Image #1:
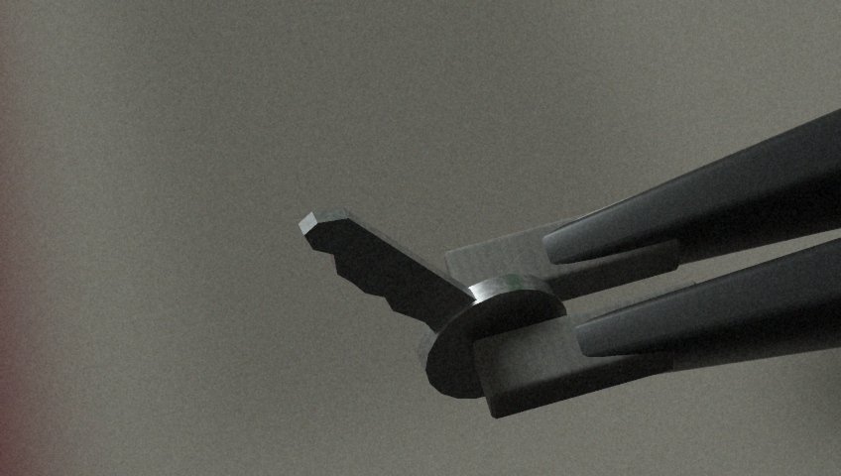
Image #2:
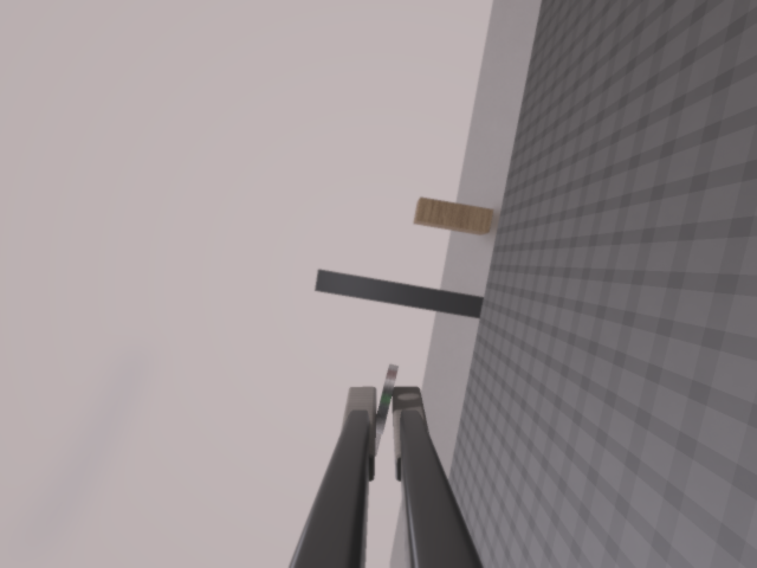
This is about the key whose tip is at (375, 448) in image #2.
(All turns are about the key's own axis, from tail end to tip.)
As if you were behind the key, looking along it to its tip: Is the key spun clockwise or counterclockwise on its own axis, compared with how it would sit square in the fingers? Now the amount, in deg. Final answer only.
13 degrees clockwise

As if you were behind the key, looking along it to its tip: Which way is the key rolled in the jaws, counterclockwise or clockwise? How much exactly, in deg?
13 degrees clockwise

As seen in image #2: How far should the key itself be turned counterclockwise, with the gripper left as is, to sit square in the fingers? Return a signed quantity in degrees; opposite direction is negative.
13

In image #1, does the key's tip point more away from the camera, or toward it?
toward

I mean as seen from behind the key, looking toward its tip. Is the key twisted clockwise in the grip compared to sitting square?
yes
